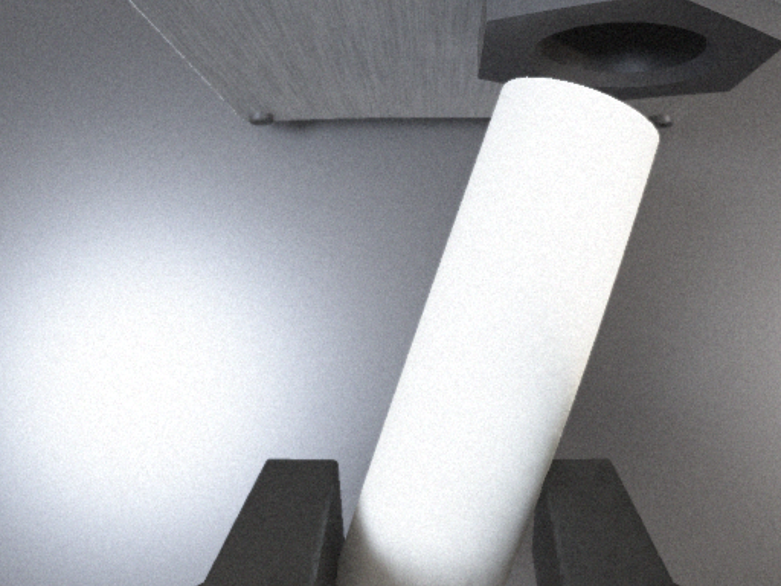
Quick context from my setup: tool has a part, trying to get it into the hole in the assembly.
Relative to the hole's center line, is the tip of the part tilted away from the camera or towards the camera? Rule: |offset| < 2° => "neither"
away
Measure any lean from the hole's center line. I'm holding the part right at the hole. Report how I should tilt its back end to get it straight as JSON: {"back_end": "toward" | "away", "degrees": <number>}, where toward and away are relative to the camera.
{"back_end": "away", "degrees": 5.4}
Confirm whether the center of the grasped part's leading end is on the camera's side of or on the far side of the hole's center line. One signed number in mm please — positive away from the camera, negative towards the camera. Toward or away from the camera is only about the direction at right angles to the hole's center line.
0.8
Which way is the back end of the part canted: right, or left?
It's canted left.
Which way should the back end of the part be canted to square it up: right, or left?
It should be canted right.
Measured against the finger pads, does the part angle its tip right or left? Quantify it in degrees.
right, 19.2°
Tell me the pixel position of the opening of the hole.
[624, 58]
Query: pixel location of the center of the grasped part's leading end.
[579, 116]
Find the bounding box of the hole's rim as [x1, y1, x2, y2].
[540, 27, 707, 83]
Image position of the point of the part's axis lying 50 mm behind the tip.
[429, 551]
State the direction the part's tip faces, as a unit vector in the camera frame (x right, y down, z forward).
[0.33, -0.94, -0.04]
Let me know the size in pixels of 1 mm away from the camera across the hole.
3.0
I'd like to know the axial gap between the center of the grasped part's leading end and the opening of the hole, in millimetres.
6.4 mm
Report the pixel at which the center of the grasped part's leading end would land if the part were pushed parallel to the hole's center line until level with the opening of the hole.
[578, 61]
